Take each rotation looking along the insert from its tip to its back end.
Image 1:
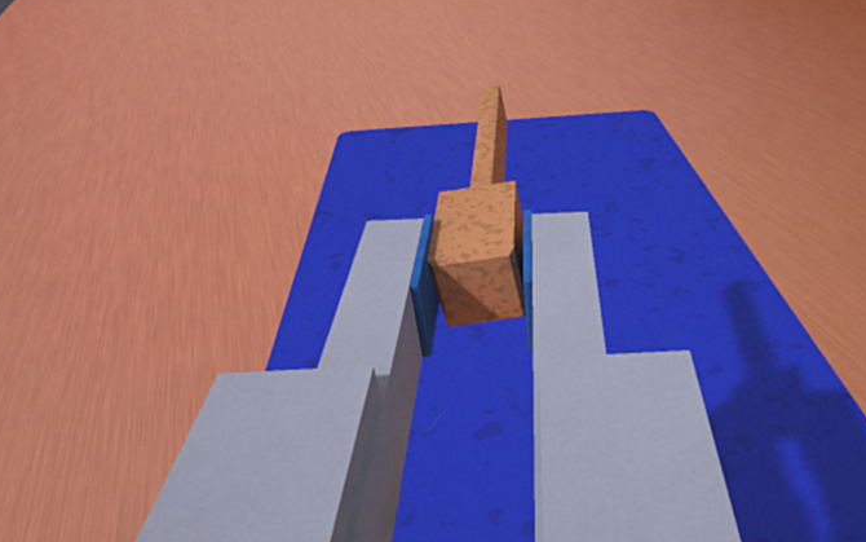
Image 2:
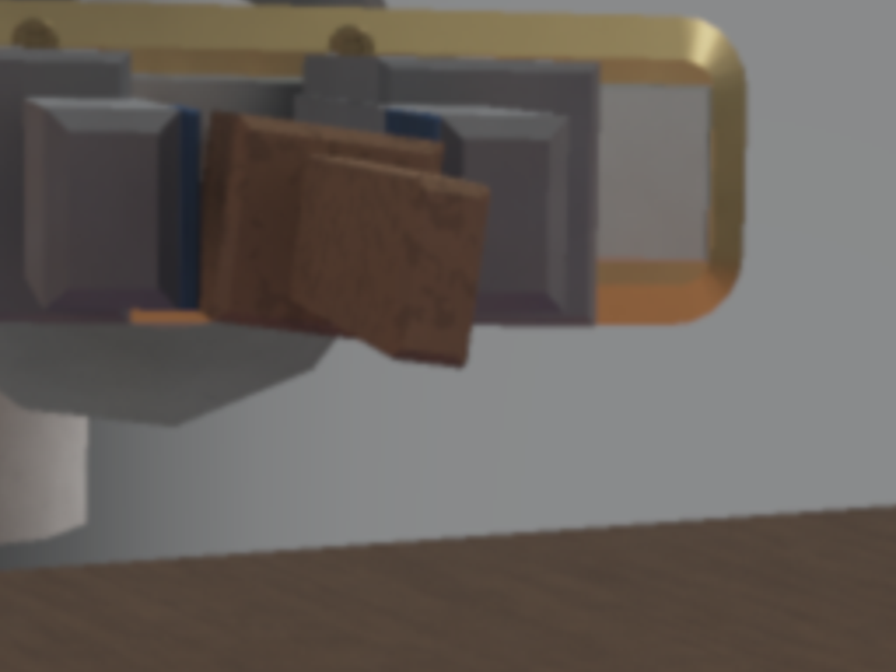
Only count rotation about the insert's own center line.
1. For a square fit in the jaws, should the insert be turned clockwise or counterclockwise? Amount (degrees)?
Counterclockwise, 7 degrees
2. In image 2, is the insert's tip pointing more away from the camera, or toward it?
Toward
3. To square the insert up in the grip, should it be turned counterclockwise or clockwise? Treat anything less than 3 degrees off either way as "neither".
Counterclockwise
